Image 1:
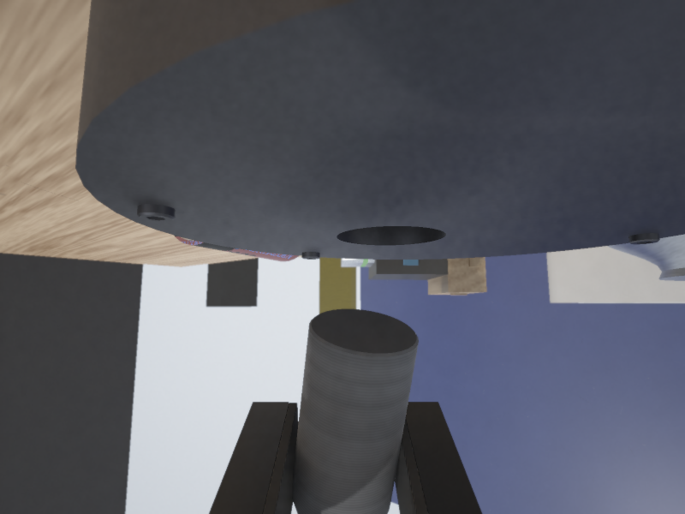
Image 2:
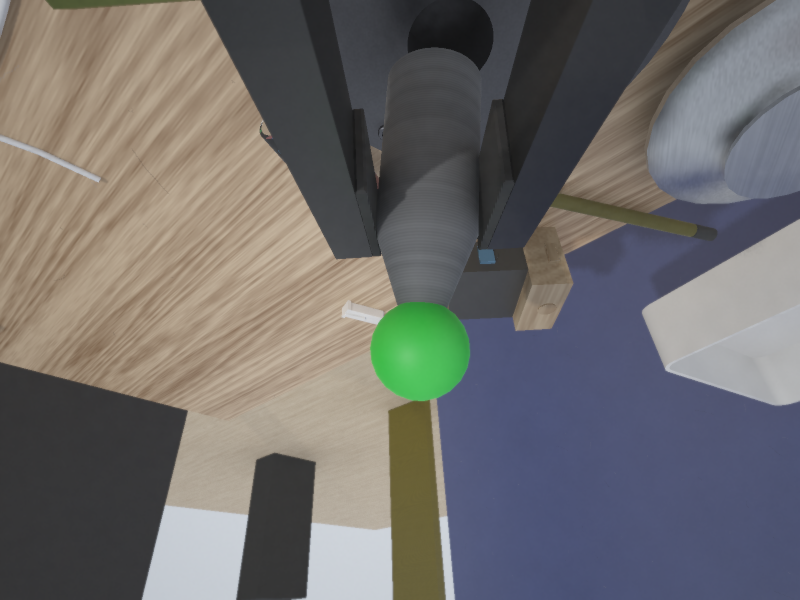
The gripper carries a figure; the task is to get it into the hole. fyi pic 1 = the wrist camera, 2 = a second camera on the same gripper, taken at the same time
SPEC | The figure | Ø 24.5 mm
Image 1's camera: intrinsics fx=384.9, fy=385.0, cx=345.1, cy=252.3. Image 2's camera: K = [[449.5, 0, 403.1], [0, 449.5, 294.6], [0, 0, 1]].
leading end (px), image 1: x=363, y=328
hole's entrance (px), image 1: x=390, y=237
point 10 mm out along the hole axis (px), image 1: x=391, y=280
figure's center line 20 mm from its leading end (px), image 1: x=352, y=407
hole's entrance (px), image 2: x=450, y=44
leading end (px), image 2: x=434, y=83
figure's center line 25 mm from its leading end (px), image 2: x=429, y=167
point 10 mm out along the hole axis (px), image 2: x=454, y=62
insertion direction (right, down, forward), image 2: [-0.04, -0.81, 0.58]
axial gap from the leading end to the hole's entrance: 20.7 mm
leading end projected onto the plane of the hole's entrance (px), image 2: x=428, y=44
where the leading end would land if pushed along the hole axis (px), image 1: x=363, y=236
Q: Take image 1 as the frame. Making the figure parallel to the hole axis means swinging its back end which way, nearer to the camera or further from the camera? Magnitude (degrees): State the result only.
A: nearer, 19°
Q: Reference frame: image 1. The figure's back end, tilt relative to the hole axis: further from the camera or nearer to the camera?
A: further
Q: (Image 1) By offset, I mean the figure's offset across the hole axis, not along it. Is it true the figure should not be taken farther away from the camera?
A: No
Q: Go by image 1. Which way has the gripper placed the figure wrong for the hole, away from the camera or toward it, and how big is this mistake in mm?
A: Toward the camera, 0.9 mm.
